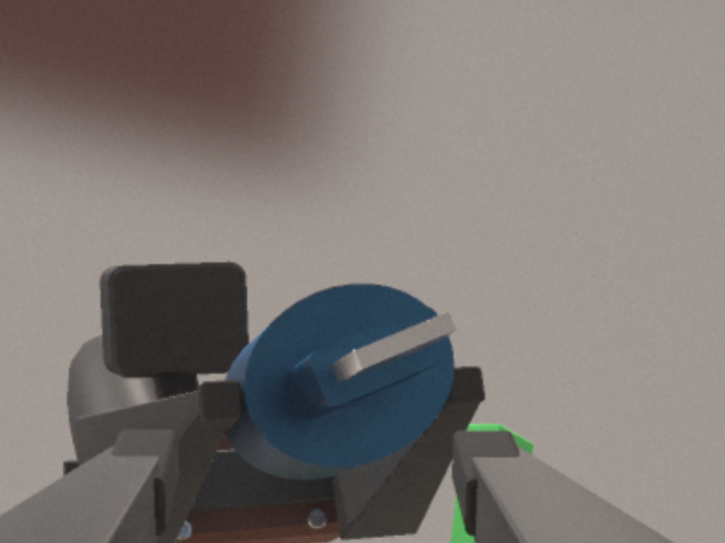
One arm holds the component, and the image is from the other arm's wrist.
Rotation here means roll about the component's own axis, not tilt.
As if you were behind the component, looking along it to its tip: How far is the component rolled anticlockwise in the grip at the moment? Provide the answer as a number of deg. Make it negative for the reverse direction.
-19
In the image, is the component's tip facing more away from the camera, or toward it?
toward
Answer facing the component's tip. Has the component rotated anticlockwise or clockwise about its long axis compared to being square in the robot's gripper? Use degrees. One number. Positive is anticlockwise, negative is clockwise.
19
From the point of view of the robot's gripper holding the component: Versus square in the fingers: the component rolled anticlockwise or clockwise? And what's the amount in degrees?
clockwise, 19 degrees
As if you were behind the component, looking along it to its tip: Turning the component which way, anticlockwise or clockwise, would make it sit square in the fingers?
anticlockwise
